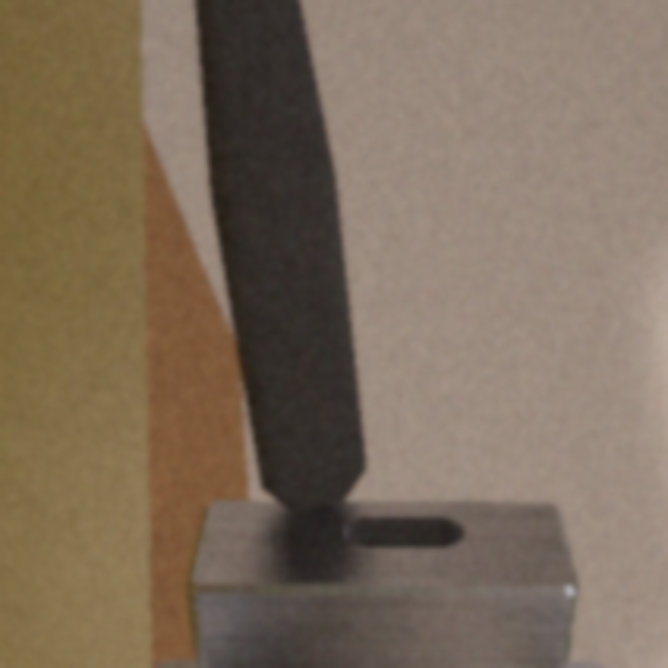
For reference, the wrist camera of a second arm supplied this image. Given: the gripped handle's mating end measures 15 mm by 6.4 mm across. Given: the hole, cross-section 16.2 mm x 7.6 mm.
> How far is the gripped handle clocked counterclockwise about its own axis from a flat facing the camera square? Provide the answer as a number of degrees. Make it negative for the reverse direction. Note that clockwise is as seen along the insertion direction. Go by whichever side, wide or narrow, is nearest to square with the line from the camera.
10
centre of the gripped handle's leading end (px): (317, 499)
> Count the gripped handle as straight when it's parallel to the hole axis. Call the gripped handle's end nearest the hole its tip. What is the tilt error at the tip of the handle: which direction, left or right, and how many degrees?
Right, 5°
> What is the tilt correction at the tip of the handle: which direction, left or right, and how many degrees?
Left, 5°
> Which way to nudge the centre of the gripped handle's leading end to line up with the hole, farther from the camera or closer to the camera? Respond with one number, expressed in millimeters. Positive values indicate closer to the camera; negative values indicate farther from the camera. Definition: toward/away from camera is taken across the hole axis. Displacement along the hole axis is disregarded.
7
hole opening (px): (404, 532)
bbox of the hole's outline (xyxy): [343, 516, 464, 548]
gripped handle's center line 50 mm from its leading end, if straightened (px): (304, 117)
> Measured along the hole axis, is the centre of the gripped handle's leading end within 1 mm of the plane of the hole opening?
yes
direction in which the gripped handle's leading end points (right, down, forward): [0.09, 0.80, 0.59]
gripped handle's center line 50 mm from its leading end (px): (264, 119)
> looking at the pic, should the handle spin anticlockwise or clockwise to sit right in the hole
clockwise
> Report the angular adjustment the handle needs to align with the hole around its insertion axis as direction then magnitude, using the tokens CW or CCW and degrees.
CW 17
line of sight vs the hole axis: 57°
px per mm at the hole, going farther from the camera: 4.1
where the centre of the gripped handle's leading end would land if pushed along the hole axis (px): (317, 503)
